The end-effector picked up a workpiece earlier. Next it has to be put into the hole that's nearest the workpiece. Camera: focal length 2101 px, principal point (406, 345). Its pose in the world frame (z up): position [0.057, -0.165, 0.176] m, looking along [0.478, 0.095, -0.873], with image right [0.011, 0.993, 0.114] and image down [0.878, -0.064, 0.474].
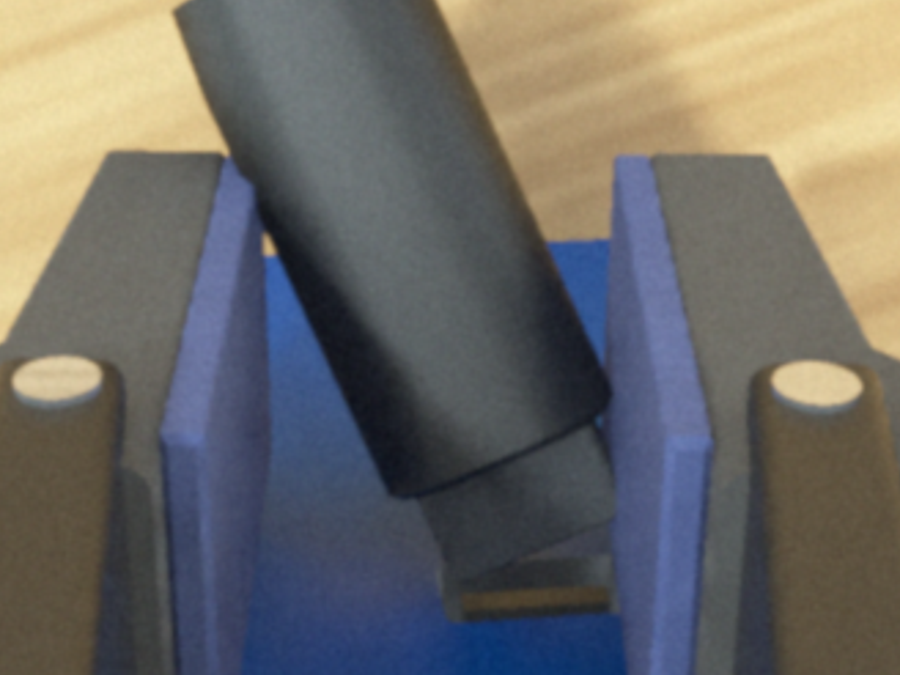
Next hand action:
Tilt the workpiece's back end 26° right and 20° towards the camera, pivoting on its leading end. Roll it 7° counterclockwise, as seen from its back end. Move the workpiece 1 mm away from the camera. Then slide it straight in.
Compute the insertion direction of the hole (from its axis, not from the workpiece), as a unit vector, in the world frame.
[1.00, -0.01, 0.00]
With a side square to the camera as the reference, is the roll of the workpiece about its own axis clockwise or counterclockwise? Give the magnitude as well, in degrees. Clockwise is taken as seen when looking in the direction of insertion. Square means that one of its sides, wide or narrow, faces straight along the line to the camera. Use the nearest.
Clockwise, 7°
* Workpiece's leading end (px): (544, 539)
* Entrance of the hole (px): (535, 588)
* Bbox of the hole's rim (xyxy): [433, 554, 641, 624]
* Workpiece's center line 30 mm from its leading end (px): (361, 141)
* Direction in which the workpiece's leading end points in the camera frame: [0.42, 0.90, 0.10]
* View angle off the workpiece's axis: 78°
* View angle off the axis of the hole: 55°
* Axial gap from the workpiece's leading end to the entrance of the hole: 5 mm
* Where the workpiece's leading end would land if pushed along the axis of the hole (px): (542, 593)
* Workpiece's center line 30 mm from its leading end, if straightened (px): (559, 135)
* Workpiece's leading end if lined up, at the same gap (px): (537, 534)
